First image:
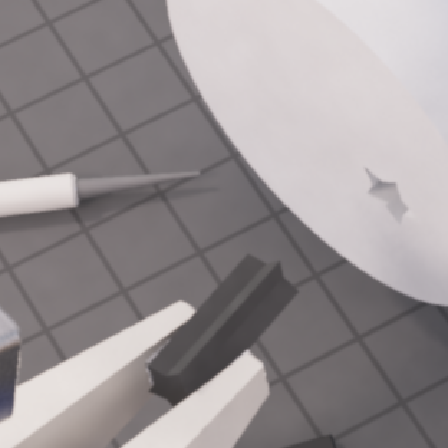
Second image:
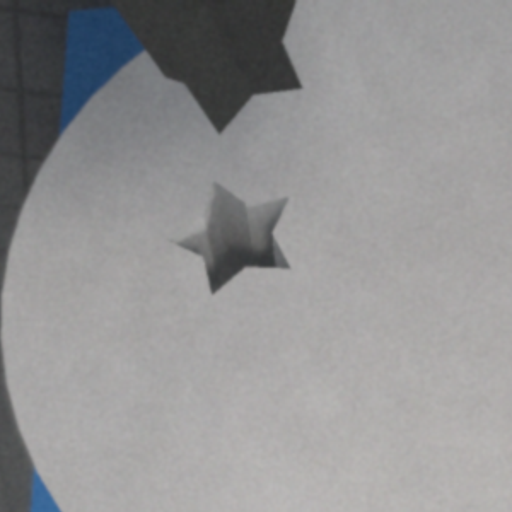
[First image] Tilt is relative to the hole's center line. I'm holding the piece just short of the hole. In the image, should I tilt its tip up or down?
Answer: Down
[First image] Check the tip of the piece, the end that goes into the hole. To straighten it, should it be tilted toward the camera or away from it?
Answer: Toward the camera
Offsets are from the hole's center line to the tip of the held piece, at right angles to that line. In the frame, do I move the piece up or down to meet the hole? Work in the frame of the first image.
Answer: down
